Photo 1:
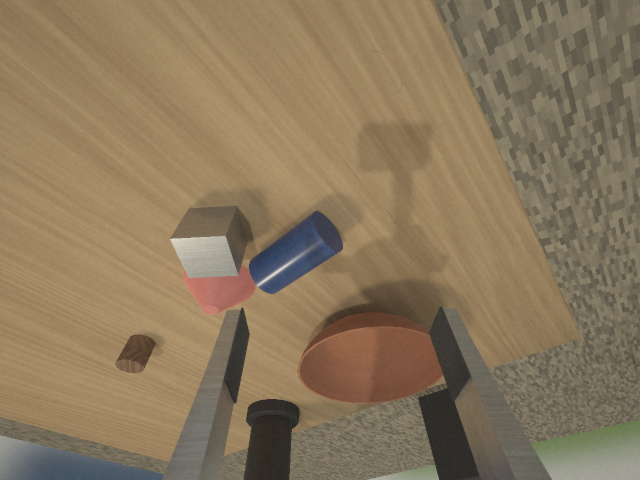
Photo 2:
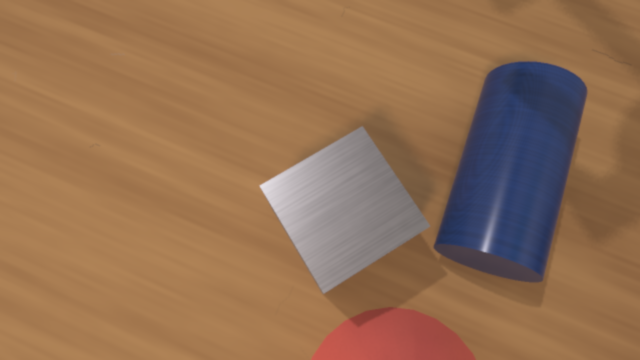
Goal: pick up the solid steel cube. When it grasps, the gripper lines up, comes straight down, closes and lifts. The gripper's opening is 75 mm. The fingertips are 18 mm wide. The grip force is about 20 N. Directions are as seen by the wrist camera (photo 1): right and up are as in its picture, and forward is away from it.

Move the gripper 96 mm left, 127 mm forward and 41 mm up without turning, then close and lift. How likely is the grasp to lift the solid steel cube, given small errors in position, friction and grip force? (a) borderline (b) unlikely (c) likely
c
